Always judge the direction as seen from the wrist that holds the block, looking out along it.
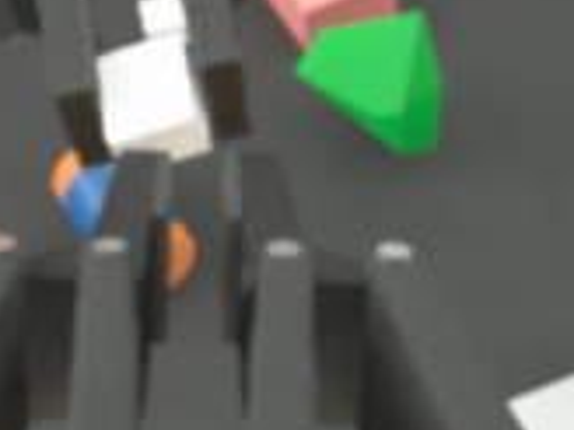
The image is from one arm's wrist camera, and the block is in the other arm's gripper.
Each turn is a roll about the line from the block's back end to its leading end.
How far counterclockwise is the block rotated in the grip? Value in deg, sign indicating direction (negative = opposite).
-9
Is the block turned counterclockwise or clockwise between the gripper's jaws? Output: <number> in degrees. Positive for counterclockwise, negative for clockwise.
-9
